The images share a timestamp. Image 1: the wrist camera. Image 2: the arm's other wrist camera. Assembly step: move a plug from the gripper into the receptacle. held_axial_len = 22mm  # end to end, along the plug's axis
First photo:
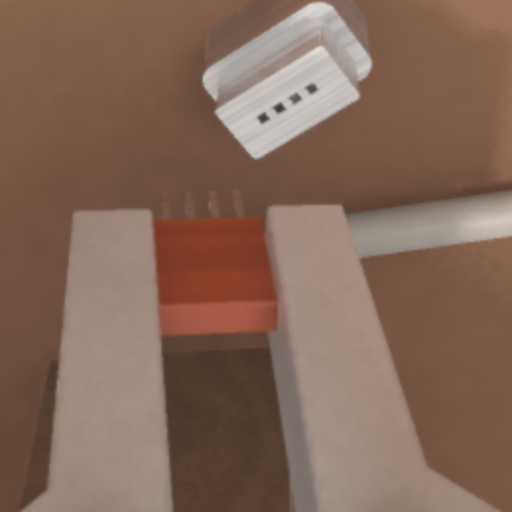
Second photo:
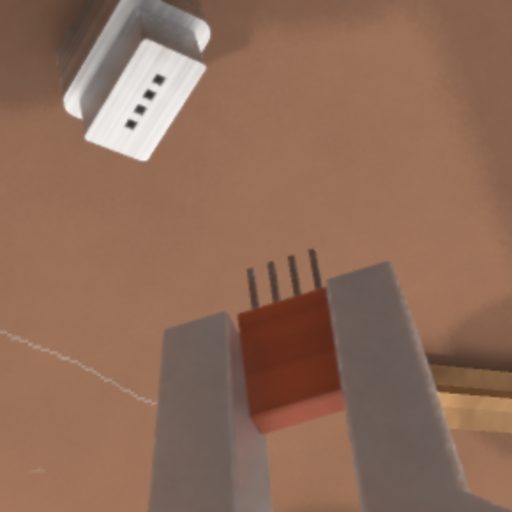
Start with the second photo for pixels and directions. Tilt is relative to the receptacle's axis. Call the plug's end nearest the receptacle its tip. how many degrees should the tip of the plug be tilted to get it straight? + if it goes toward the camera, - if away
-4°
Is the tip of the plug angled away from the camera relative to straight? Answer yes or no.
no
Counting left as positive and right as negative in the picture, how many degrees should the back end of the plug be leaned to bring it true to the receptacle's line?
-6°
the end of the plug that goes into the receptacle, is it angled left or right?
right
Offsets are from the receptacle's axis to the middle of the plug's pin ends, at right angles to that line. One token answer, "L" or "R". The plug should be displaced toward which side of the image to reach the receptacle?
L
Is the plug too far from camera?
Yes
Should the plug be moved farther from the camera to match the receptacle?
No
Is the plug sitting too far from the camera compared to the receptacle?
Yes
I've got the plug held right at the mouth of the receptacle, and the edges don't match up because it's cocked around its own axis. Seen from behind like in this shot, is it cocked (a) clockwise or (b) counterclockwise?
a
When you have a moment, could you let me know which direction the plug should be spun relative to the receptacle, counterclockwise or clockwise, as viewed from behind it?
Counterclockwise
